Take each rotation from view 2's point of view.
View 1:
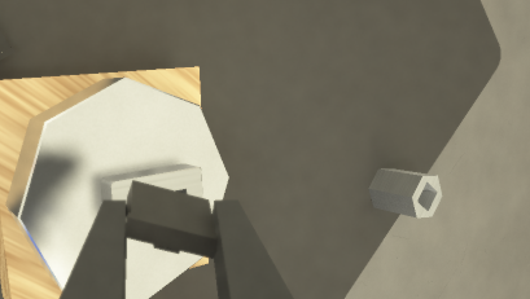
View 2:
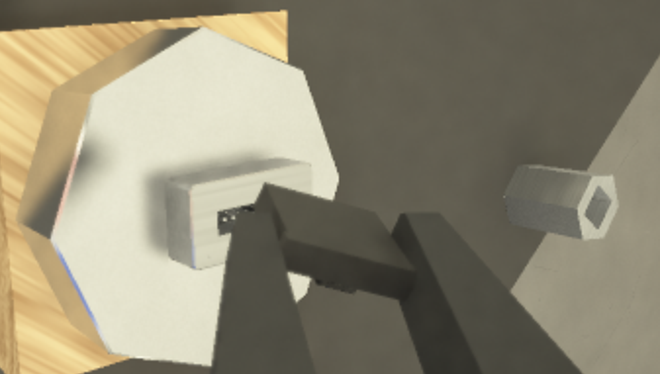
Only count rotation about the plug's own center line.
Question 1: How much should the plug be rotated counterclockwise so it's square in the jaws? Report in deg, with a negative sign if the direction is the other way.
+17
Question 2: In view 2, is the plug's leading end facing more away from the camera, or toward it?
Away
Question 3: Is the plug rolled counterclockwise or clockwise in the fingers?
Clockwise
